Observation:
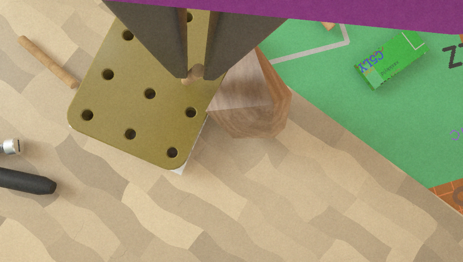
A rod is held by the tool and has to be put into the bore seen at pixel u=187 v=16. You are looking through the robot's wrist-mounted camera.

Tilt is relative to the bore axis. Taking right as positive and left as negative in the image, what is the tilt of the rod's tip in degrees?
-7°

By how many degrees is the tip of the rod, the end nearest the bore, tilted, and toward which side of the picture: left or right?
7° to the left

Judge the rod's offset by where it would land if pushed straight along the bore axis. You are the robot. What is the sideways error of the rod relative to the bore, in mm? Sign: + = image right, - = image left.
-2.4 mm

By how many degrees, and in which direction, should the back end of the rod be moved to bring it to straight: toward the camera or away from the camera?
8°, away from the camera

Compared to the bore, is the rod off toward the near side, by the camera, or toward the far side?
Toward the near side, 43.3 mm.
